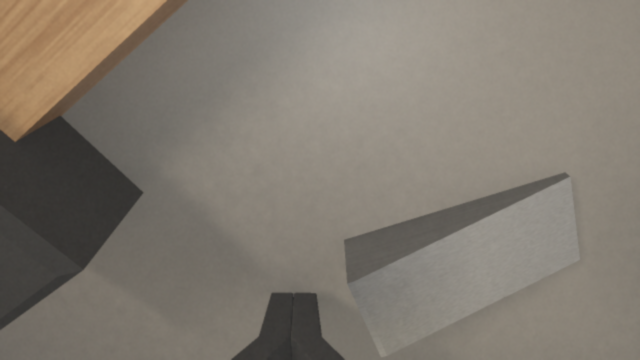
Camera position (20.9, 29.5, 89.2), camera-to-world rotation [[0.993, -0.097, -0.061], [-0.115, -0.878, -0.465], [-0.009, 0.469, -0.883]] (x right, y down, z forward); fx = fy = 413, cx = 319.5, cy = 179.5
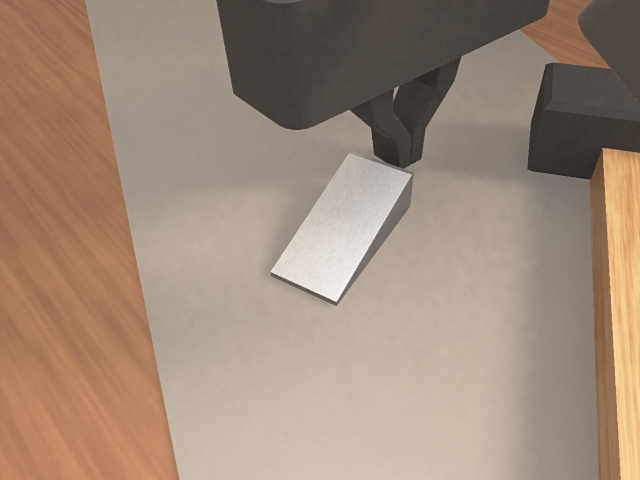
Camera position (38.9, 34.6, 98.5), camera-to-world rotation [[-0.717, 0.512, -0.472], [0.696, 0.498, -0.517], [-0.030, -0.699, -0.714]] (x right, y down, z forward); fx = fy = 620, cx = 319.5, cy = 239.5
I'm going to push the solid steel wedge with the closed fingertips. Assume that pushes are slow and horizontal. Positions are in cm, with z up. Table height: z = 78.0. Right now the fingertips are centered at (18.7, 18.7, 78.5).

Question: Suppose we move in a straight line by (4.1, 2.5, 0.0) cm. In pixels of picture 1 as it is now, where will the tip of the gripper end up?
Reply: (410, 244)

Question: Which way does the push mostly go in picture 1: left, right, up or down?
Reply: right

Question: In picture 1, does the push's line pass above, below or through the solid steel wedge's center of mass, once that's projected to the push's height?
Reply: Above it

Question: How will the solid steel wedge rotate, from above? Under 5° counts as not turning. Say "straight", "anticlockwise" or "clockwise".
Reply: clockwise

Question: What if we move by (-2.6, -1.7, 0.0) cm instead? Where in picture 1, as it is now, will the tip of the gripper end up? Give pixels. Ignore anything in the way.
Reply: (231, 350)
